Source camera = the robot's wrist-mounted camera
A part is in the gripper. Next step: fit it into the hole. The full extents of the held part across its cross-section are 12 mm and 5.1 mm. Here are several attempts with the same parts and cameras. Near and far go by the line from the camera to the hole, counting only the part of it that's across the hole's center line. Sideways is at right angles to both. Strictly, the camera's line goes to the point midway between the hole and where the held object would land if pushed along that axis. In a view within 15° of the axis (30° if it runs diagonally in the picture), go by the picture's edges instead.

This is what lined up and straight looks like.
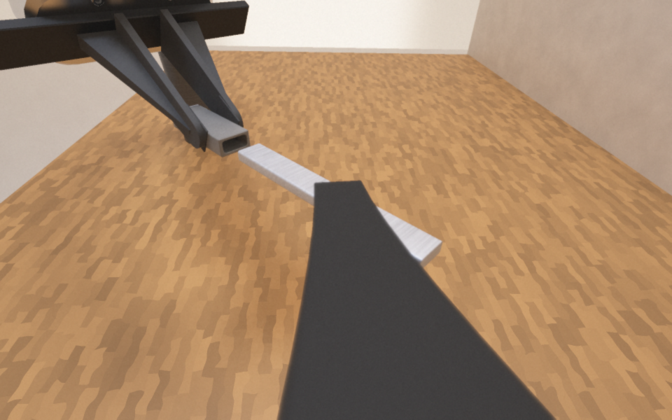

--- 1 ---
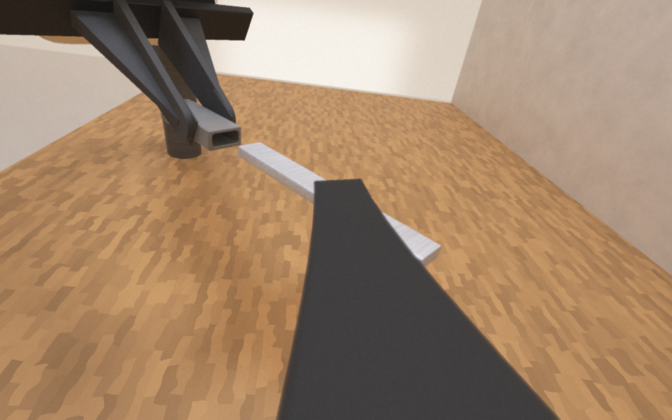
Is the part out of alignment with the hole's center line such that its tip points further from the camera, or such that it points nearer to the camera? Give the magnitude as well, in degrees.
1 deg nearer
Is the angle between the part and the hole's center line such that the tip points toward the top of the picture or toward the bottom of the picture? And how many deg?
1 deg up
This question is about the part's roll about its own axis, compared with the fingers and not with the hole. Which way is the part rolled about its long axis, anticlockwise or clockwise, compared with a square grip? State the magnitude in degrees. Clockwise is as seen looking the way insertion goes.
10 deg clockwise
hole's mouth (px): (225, 138)
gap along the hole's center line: 9 mm

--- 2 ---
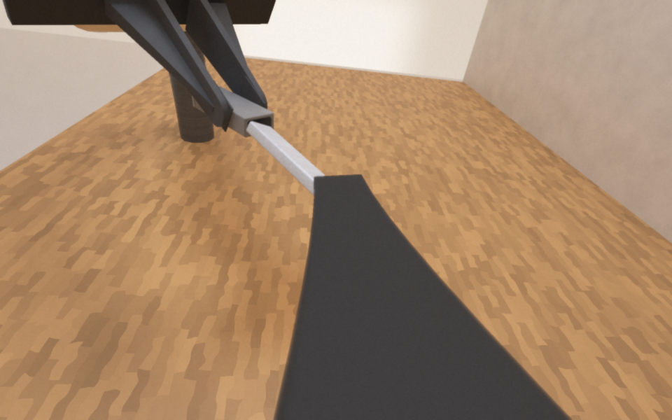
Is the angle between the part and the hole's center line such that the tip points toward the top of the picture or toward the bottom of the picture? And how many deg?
9 deg up
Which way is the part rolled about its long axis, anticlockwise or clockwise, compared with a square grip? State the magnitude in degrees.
30 deg clockwise
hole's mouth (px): (260, 125)
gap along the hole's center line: 4 mm

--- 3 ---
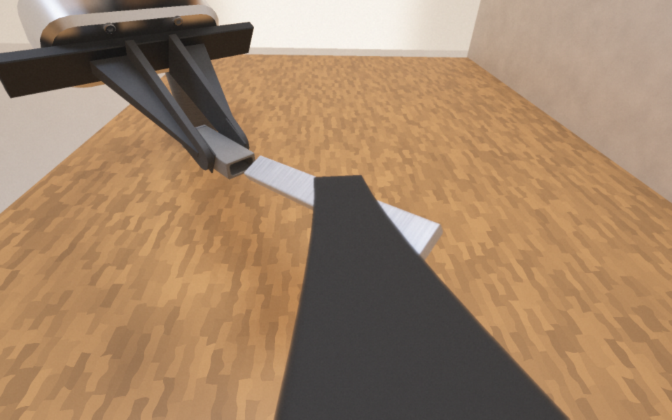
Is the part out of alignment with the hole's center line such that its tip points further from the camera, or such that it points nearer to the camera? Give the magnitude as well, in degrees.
7 deg further
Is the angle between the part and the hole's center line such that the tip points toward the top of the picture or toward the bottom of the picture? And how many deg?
5 deg down
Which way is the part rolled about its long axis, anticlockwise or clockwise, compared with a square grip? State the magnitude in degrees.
27 deg anticlockwise
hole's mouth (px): (242, 166)
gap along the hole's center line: 11 mm

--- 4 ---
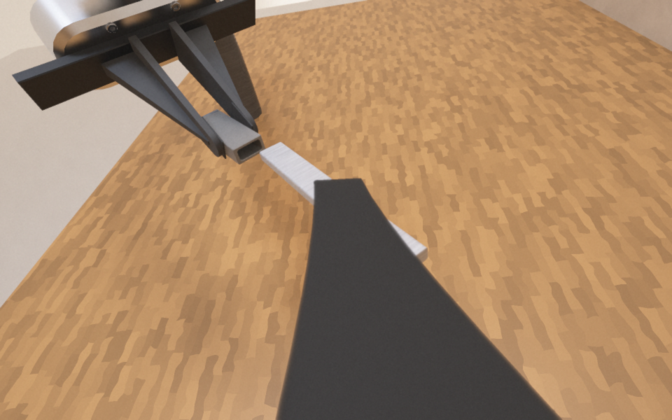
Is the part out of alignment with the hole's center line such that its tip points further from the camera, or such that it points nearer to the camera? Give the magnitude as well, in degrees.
6 deg further
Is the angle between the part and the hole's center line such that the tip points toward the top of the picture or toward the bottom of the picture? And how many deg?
4 deg up
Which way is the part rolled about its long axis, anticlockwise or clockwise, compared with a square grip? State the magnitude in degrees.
12 deg anticlockwise
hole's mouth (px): (250, 149)
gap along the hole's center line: 12 mm

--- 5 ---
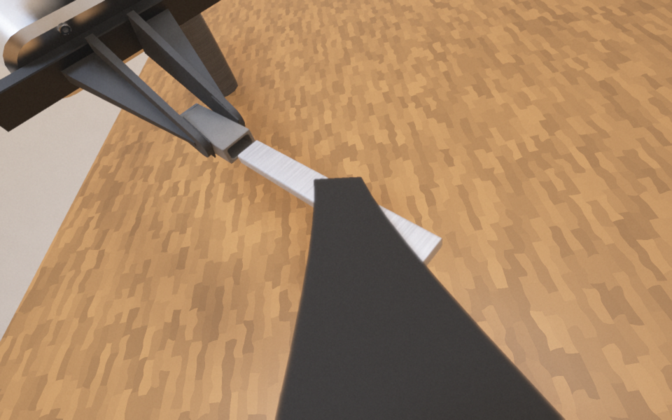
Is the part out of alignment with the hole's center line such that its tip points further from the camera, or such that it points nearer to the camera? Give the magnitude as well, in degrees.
0 deg
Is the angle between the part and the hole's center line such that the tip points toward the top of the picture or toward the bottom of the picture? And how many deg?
0 deg
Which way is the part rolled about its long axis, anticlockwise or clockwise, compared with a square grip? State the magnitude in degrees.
20 deg anticlockwise
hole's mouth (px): (240, 146)
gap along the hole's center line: 7 mm

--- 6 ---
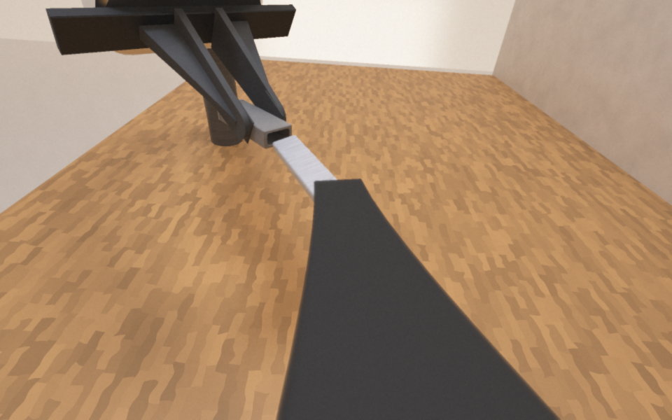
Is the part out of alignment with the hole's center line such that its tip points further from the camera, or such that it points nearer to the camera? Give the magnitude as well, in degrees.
12 deg further
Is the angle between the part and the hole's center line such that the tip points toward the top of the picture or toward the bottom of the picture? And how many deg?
10 deg up
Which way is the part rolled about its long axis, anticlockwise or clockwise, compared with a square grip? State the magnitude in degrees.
10 deg anticlockwise
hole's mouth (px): (278, 136)
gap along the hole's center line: 5 mm

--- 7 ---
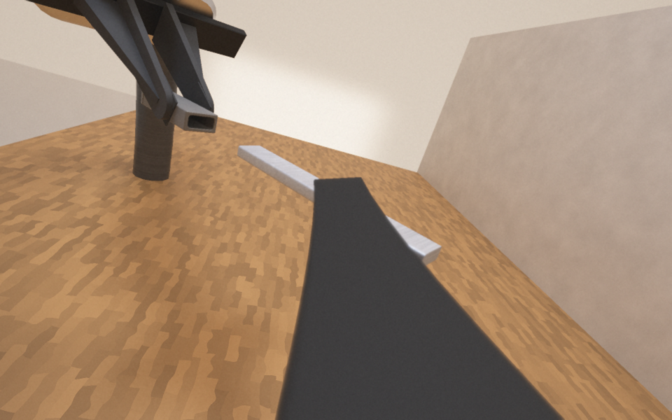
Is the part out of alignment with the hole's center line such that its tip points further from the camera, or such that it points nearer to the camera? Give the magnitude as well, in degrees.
0 deg
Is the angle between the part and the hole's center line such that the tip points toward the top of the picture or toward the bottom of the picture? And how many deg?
0 deg
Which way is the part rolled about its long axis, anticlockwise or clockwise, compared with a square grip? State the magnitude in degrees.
19 deg clockwise
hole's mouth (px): (201, 122)
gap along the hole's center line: 27 mm
